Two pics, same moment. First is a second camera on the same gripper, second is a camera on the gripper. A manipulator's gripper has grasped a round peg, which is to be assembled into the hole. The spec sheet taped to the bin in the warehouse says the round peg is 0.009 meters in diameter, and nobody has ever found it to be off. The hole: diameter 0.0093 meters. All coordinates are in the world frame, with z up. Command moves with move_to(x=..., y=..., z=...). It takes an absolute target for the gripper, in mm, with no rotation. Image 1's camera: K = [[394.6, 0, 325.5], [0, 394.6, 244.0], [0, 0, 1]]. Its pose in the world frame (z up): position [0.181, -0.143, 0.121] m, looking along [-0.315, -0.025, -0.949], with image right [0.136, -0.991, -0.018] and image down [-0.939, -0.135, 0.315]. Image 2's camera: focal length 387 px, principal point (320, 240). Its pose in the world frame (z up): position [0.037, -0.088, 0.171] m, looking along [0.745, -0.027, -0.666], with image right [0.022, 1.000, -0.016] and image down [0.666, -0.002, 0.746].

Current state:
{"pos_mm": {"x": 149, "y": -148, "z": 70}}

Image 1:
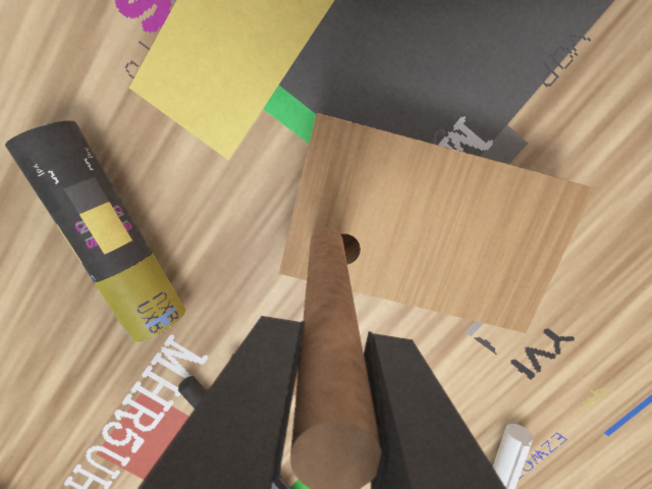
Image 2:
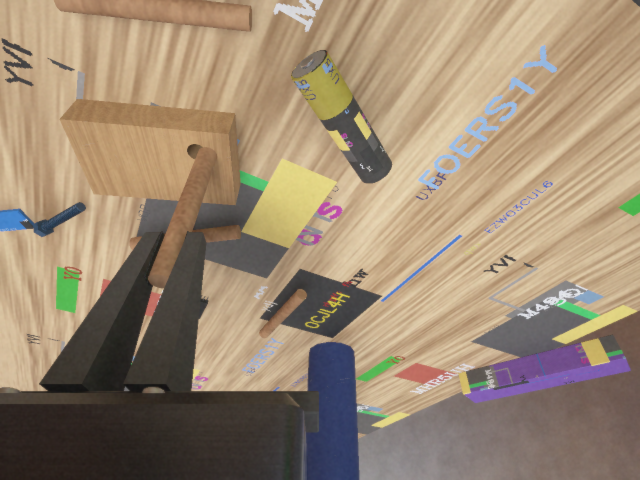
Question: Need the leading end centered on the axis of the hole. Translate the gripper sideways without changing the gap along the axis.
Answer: move_to(x=148, y=-153, z=70)
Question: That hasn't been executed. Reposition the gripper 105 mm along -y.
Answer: move_to(x=149, y=-253, z=70)
